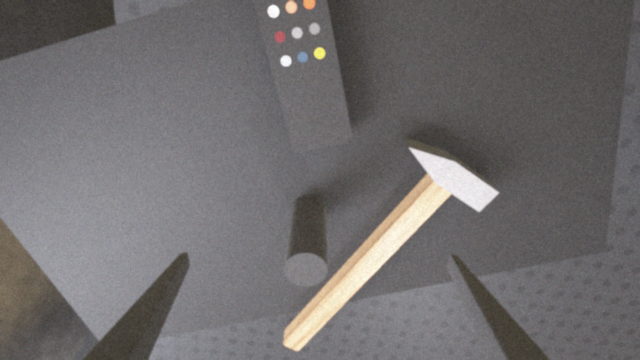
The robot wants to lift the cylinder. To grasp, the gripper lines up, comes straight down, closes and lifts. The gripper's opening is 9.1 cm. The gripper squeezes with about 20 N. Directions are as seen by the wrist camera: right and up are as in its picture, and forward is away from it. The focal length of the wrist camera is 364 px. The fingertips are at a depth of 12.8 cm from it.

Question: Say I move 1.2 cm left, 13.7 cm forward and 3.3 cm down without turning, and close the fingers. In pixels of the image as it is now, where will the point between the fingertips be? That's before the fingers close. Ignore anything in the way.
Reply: (303, 263)

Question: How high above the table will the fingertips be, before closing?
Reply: 7.5 cm

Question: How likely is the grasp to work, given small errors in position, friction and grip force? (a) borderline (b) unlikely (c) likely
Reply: c
